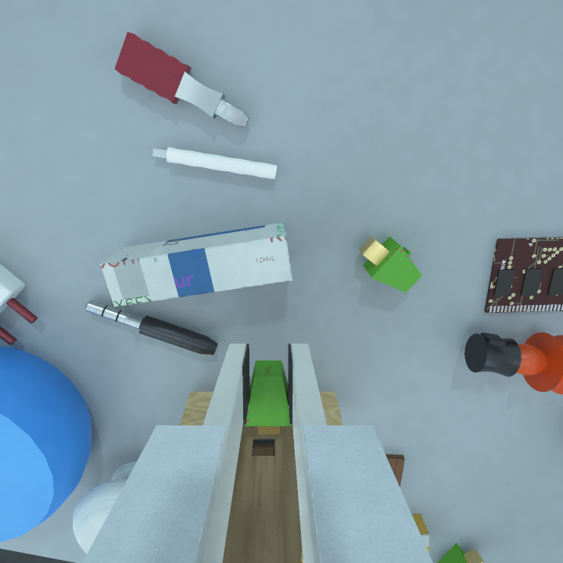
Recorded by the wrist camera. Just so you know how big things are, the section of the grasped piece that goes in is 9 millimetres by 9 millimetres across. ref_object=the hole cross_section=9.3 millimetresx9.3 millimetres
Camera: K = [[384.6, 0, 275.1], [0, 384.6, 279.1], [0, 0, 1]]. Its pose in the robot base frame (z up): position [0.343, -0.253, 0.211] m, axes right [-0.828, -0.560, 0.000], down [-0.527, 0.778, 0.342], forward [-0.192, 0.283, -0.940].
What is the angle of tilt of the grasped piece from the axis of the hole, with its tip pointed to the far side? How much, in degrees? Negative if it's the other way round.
0
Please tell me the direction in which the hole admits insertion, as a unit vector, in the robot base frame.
[-0.56, 0.83, 0.00]
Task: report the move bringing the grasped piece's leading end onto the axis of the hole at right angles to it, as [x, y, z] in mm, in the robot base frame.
[2.1, 1.4, 0.0]
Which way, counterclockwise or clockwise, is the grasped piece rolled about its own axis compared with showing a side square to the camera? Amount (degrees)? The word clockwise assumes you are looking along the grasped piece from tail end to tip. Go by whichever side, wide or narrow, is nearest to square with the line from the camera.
1 degree clockwise
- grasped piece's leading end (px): (269, 427)
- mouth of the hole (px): (263, 447)
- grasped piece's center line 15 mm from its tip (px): (268, 398)
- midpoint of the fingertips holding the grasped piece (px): (268, 369)
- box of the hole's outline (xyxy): [252, 439, 274, 455]
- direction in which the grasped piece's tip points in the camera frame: [0.01, 0.94, 0.35]
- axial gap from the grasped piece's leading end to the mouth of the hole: 10.9 mm
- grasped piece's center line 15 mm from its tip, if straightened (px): (269, 398)
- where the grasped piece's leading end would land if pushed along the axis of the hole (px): (269, 447)
